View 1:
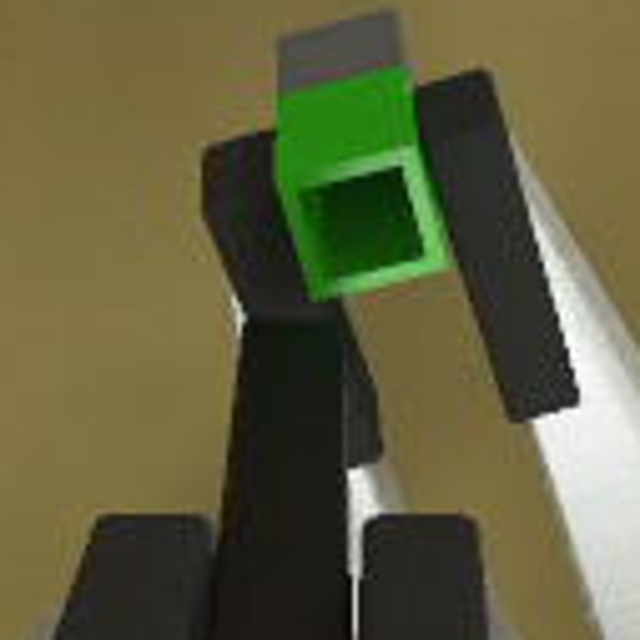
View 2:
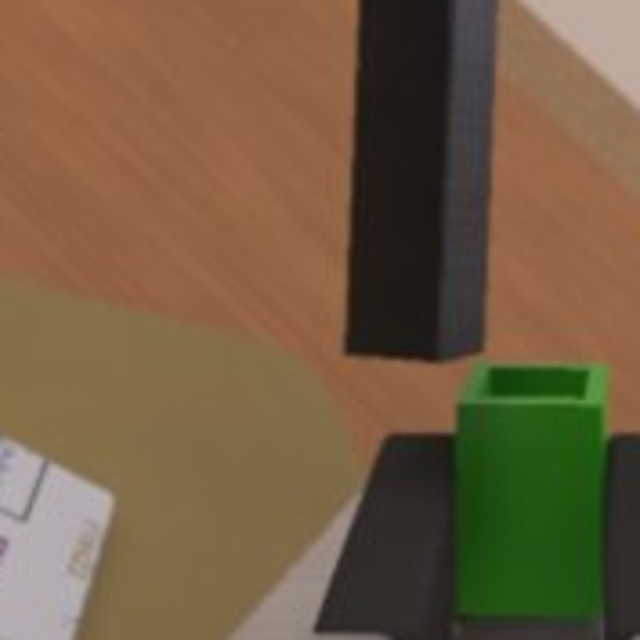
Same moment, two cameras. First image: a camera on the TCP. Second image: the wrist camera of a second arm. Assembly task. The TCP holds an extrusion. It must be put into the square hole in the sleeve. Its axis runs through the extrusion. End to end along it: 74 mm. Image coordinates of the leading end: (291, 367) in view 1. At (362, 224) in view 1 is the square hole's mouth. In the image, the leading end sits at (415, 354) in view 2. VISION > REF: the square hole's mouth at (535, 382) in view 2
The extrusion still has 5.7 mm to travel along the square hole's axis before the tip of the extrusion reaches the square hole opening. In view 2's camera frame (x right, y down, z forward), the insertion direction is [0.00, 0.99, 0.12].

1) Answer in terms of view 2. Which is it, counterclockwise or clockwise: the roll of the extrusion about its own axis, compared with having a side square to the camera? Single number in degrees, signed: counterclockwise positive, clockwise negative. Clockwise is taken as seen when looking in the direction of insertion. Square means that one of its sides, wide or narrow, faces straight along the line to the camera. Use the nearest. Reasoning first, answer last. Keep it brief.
Across its leading end, its midline runs from (368, 350) to (464, 358)
Square to the camera, that would run from (360, 352) to (469, 355)
So it's rolled about 28° clockwise
Answer: -28

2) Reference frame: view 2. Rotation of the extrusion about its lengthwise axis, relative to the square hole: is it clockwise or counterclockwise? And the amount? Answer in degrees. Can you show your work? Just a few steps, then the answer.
Across its leading end, its midline runs from (368, 350) to (464, 358)
Matched to the square hole, that would run from (362, 351) to (469, 356)
So it's rolled about 18° clockwise
Answer: 18° clockwise

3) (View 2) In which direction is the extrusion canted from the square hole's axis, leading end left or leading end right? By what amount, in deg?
3° left

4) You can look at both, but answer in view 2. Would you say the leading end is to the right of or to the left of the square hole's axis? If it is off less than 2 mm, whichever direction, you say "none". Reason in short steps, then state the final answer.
Leading end at (415, 354), square hole at (535, 382)
Gap along the axis ≈ 5.7 mm
Pushed straight in, it lands at (416, 413)
Its miss has a component of 118.8 px left
Scale that way ≈ 10.4 px/mm
Offset = 118.8 / 10.4 = 11.4 mm
Answer: Left

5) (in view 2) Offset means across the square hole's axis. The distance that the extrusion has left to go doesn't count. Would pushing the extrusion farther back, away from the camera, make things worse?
No

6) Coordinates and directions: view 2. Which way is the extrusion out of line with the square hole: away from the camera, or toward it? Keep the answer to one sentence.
It is out of line toward the camera.

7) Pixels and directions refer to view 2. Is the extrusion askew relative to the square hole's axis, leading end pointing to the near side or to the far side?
Near side

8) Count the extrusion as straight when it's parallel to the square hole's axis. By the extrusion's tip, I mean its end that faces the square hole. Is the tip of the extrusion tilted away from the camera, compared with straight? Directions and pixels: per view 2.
No
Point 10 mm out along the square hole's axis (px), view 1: (366, 272)
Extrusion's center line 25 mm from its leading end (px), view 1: (286, 476)
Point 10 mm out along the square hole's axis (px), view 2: (534, 284)
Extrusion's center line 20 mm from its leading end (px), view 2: (424, 137)
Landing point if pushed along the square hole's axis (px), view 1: (291, 338)

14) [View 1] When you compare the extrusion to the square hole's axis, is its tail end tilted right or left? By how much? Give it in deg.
1° left
